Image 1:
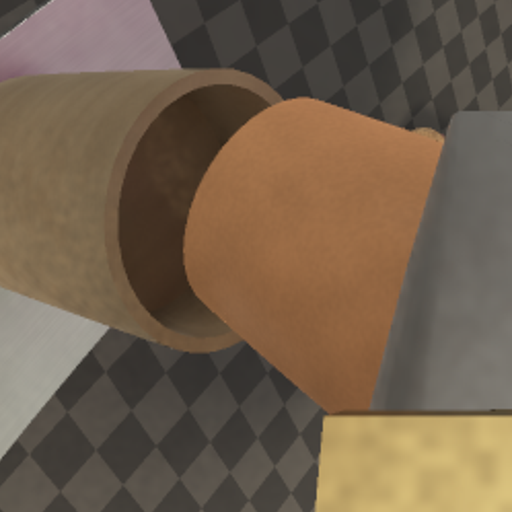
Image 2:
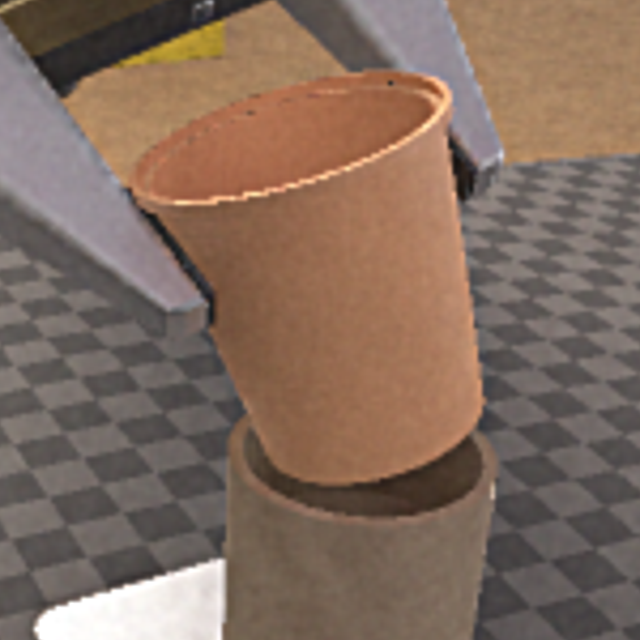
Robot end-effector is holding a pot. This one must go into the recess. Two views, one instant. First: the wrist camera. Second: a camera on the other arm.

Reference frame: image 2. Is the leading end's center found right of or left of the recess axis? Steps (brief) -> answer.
Leading end at (373, 419), recess at (363, 451)
Gap along the axis ≈ 7.8 mm
Pushed straight in, it lands at (369, 463)
Its miss has a component of 7.4 px right
Scale that way ≈ 6.37 px/mm
Offset = 7.4 / 6.37 = 1.2 mm
Answer: Right
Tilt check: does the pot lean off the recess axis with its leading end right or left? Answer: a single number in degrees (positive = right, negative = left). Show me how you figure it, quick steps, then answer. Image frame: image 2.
Leading end at (373, 419)
30 mm back along its center line: (322, 244)
If it were straight, that would be at (388, 237)
The difference has a component of 65.6 px left
At about 7.02 px/mm, that's 65.6 / 7.02 = 9.3 mm
Its rear end leans asin(9.3 / 30) = 18° that way, so its leading end points right
Answer: 18
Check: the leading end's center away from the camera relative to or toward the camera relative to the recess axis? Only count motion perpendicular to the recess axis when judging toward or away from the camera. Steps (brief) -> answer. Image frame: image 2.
Image 2: leading end at (373, 419), recess at (363, 451)
Image 1: leading end at (273, 208), recess at (220, 212)
Let g be the gap along the axis, d the offset away from image 2's camera, and s the offset to the right in image 2
s ≈ 1.2 mm
In image 2 it looks 5.1 mm out along the axis: 0.86 g + 0.5 d = 5.1
In image 1 it looks 7.6 mm out along the axis: 0.68 g - 0.72 d - 0.13 s = 7.6
Solving: g = 7.9 mm, d = -3.3 mm
Answer: Toward
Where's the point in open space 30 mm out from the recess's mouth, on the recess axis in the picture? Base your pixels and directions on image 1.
(379, 237)
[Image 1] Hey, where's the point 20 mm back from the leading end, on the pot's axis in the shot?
(377, 269)
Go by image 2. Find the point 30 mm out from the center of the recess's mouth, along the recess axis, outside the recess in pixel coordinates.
(377, 277)
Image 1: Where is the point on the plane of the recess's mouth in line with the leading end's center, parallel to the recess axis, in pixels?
(236, 203)
